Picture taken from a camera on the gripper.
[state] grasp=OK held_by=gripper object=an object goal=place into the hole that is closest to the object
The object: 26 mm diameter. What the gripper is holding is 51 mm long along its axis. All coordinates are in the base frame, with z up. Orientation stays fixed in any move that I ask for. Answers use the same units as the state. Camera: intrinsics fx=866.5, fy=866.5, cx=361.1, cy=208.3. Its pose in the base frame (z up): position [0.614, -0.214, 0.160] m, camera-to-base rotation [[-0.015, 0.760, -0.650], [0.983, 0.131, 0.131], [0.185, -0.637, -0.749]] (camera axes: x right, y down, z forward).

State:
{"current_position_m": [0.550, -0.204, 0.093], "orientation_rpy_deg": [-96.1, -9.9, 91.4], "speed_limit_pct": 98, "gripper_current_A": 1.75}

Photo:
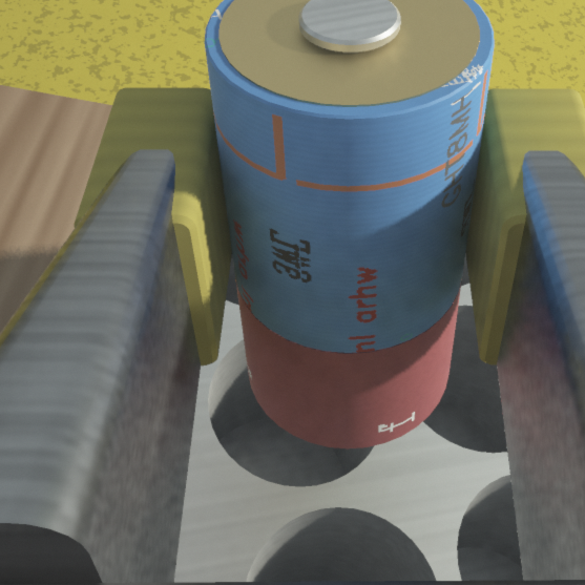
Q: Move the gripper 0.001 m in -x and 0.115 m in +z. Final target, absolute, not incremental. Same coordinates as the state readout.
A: [0.549, -0.204, 0.208]
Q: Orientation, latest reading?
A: [-96.1, -9.9, 91.4]
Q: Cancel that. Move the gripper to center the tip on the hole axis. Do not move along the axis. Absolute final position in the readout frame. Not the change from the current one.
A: [0.546, -0.208, 0.093]
